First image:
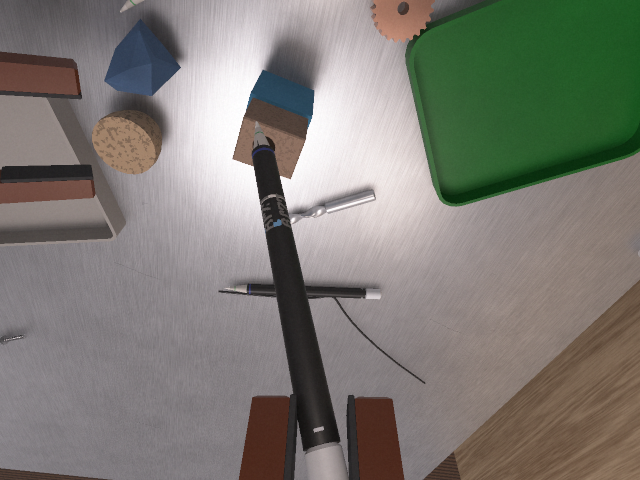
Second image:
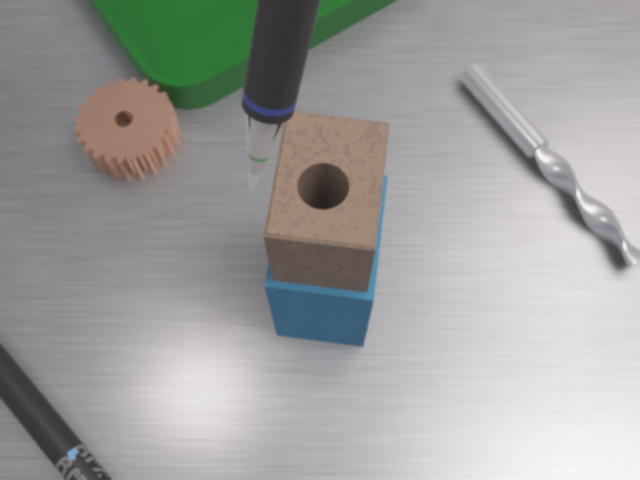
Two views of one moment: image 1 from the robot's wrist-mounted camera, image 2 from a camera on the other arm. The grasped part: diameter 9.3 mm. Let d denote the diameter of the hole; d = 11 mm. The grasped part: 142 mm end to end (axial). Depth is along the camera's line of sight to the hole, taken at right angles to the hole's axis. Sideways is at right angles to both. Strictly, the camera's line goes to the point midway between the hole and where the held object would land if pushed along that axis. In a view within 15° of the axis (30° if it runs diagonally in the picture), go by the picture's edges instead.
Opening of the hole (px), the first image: (263, 146)
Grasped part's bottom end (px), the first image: (256, 122)
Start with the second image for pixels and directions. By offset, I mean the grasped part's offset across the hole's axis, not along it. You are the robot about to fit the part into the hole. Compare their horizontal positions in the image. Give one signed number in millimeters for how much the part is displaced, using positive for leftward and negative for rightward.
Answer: +14.5 mm
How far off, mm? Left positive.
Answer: 14.5 mm
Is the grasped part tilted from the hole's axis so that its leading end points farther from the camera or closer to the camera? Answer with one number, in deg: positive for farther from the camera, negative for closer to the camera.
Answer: -16
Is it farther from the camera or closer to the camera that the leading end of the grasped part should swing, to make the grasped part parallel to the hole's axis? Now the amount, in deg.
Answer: Farther, 16 degrees
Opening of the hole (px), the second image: (323, 186)
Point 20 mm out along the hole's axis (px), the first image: (257, 165)
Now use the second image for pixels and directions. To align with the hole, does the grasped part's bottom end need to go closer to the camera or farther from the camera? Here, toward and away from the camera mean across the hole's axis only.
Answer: Farther
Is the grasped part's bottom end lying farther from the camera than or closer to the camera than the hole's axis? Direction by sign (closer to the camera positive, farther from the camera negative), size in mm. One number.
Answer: +2.6
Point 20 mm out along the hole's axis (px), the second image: (323, 136)
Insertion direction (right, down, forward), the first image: [0.01, -0.62, 0.79]
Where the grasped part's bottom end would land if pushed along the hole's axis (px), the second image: (255, 204)
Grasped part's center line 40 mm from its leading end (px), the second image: (286, 11)
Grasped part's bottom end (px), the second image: (251, 188)
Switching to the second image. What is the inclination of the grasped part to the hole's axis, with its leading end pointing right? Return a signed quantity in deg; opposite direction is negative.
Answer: -14
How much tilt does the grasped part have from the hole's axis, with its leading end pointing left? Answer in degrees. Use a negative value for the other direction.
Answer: +14
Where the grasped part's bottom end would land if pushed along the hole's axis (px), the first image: (259, 116)
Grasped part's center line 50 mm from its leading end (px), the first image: (273, 206)
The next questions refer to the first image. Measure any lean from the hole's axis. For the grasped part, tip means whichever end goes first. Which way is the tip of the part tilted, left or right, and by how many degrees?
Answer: Left, 19 degrees
